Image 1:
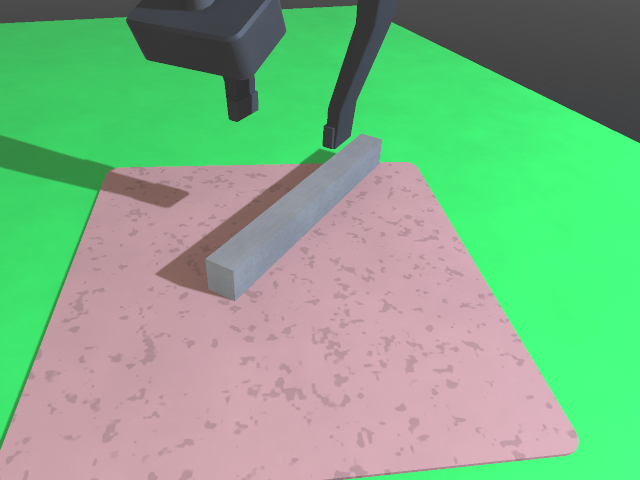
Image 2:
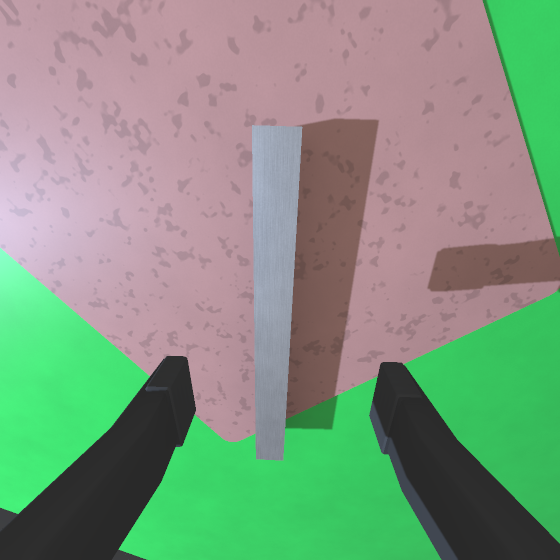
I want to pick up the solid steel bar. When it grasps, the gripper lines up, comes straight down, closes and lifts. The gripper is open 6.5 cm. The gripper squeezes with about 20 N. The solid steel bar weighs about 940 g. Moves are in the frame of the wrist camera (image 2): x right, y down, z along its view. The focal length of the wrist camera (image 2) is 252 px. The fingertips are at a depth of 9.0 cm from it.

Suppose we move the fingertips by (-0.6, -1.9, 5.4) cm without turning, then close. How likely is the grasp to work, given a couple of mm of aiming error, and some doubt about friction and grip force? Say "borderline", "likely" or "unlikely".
borderline

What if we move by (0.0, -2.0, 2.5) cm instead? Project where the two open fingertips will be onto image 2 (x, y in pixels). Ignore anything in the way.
(211, 319) and (353, 323)

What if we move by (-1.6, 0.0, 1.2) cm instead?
(163, 372) and (322, 376)

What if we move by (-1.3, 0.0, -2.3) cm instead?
(115, 420) and (359, 428)

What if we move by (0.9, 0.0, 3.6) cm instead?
(234, 354) and (363, 358)
